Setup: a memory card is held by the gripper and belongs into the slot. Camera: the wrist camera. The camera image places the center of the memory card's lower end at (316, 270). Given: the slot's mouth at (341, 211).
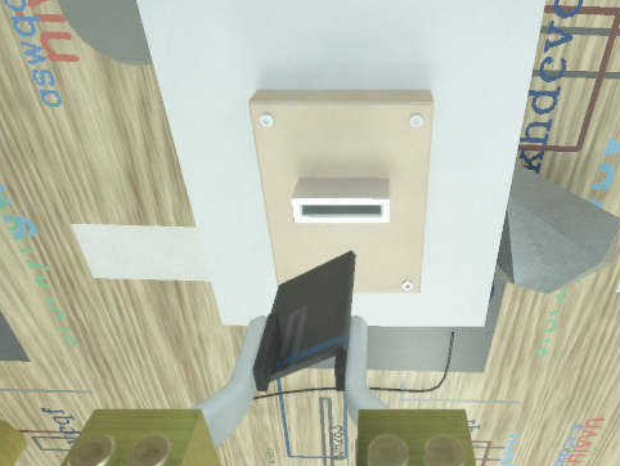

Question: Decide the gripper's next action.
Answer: Twist the memory card 31° clockwise, as seen from its back end. Shift the memory card 4.4 mm right and 2.7 mm to the near side. Then guide it straight in.

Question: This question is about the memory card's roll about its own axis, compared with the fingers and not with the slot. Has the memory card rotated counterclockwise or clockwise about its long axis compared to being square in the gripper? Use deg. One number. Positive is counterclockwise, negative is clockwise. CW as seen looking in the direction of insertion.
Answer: 31
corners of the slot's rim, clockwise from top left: (301, 206), (380, 206), (380, 215), (302, 215)
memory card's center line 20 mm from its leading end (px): (305, 325)
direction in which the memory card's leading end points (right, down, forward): [0.01, -0.55, 0.84]
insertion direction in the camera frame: [0.01, -0.54, 0.84]
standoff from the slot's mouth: 27.6 mm
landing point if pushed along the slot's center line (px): (326, 215)
